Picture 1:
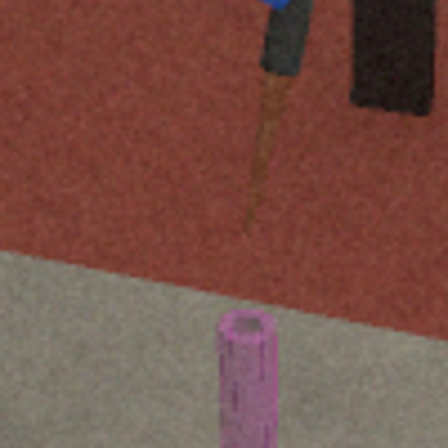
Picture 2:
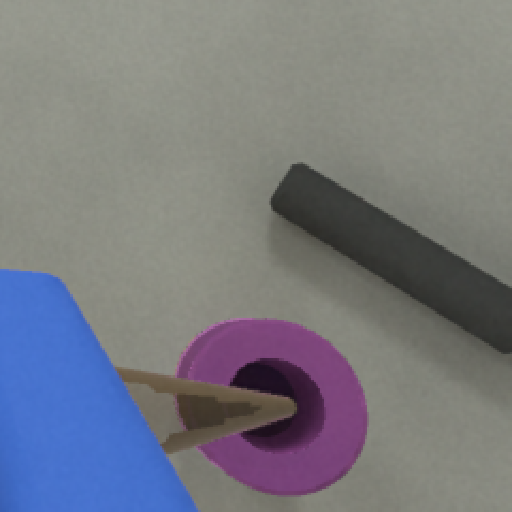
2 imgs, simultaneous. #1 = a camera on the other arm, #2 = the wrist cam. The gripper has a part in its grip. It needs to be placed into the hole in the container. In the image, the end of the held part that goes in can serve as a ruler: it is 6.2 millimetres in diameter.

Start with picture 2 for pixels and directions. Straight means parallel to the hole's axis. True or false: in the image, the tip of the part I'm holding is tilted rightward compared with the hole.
True

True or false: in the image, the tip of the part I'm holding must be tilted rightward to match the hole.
False

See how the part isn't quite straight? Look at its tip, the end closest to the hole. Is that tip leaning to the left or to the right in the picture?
Right
